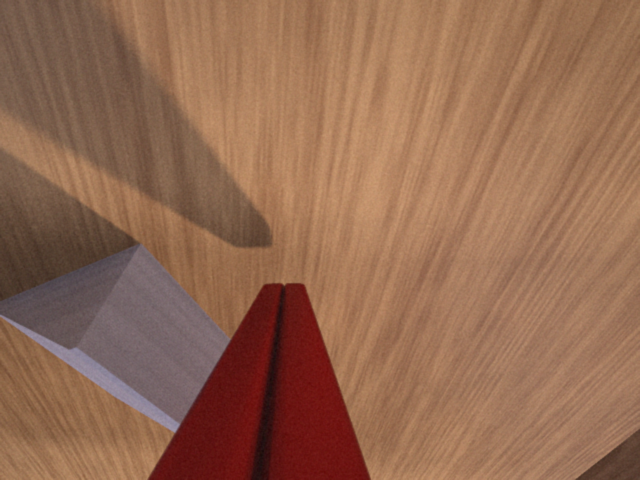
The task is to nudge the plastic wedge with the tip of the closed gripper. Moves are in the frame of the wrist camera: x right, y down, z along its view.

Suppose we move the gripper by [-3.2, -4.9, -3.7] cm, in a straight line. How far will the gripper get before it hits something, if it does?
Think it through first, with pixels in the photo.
Path of the gripper's tip: [285, 289] to [72, 29]
Height above the table: 0.9 cm to 0.9 cm
Nothing is in the way.
Answer: All the way
